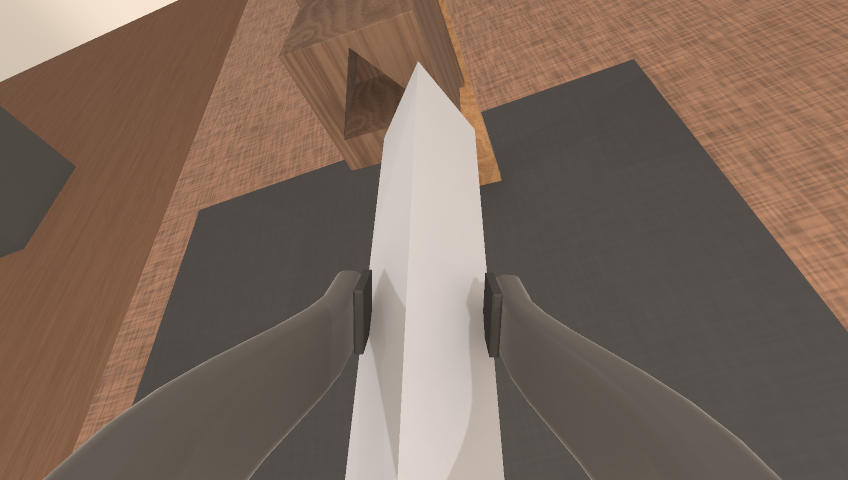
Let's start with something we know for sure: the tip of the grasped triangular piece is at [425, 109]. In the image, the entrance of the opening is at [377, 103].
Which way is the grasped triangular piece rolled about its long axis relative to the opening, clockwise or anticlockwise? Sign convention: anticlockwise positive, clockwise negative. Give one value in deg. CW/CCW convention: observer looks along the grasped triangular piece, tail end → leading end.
-12
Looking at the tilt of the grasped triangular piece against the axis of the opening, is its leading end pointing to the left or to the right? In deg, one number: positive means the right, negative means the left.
0
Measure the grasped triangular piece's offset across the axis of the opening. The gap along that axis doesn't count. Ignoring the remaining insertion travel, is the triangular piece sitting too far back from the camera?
No.
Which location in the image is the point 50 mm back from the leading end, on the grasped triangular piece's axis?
[423, 208]
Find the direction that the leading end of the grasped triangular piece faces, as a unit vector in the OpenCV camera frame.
[0.01, -0.77, 0.64]
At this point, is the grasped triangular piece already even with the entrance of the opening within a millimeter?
No
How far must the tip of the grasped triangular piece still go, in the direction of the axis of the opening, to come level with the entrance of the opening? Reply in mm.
6 mm
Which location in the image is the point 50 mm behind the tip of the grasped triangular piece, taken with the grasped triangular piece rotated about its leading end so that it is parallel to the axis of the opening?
[422, 208]
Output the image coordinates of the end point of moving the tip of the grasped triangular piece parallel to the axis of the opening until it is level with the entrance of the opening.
[426, 99]
